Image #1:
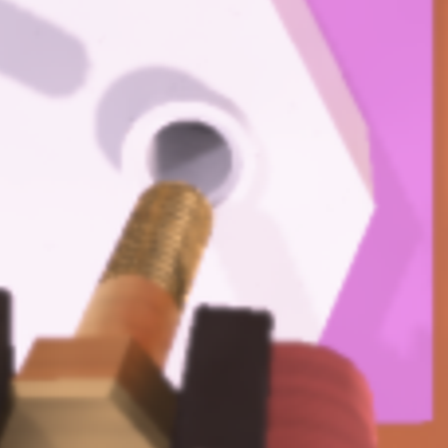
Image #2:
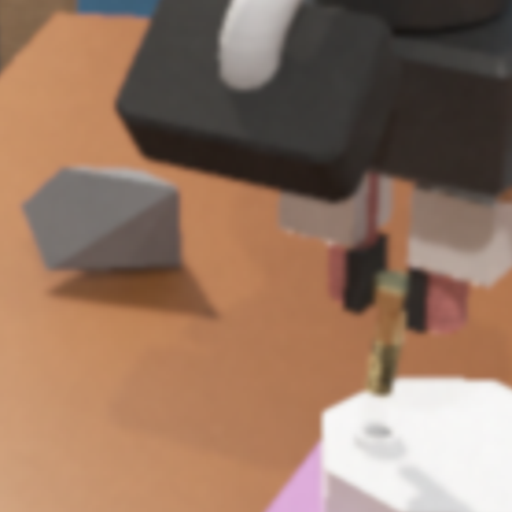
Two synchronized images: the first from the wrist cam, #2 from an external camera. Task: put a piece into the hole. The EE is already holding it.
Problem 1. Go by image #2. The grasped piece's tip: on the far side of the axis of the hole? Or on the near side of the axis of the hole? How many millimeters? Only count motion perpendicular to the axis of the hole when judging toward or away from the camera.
0.0 mm
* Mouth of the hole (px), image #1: (187, 163)
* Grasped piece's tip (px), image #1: (174, 215)
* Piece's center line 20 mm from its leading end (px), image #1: (127, 331)
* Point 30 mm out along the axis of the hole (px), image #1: (151, 308)
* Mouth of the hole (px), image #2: (377, 428)
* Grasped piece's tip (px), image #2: (379, 391)
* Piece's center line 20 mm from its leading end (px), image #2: (389, 331)
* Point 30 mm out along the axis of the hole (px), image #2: (382, 338)
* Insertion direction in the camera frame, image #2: [0.08, 0.88, 0.48]
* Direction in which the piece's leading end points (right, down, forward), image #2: [-0.01, 0.87, 0.50]
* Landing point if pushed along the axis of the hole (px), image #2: (377, 428)
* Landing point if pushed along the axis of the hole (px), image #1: (187, 163)
